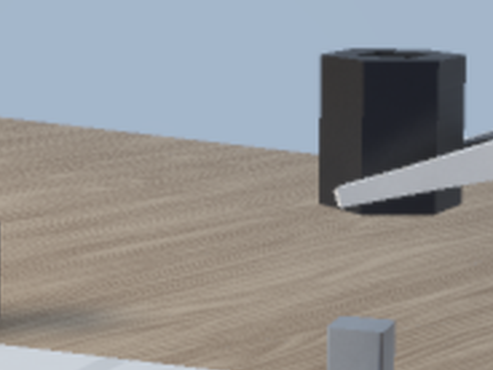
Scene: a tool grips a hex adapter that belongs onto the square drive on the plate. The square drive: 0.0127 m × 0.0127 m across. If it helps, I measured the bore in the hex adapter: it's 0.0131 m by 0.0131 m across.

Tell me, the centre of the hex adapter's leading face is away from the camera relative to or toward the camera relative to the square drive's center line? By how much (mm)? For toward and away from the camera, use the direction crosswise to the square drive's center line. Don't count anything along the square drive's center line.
Unclear from this view: probably between 3.0 mm toward and 9.0 mm away. A closer look or another angle would help.
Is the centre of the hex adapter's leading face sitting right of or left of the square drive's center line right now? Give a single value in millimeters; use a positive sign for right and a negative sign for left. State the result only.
5.6
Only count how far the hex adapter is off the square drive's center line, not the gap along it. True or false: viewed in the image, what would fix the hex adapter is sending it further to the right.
False
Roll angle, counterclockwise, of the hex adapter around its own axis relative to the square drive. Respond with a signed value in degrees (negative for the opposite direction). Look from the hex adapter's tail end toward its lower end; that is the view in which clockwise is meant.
-10
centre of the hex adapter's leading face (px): [390, 204]
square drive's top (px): [361, 323]
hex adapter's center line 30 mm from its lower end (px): [393, 67]
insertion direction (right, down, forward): [-0.01, 0.99, 0.14]
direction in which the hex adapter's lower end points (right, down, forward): [0.00, 0.99, 0.15]
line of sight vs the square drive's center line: 77°
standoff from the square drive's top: 27.0 mm
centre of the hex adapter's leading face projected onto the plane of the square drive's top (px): [386, 325]
